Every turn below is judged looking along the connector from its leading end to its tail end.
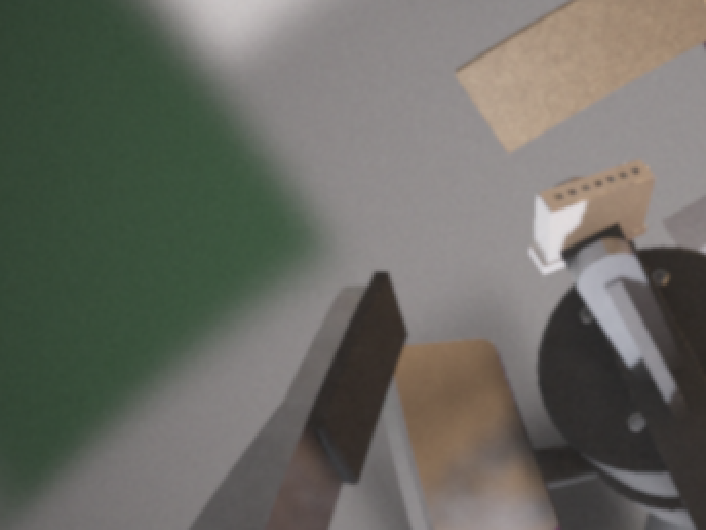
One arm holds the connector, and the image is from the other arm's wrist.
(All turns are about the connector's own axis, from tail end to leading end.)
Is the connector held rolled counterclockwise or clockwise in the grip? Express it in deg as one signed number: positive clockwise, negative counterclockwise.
-10
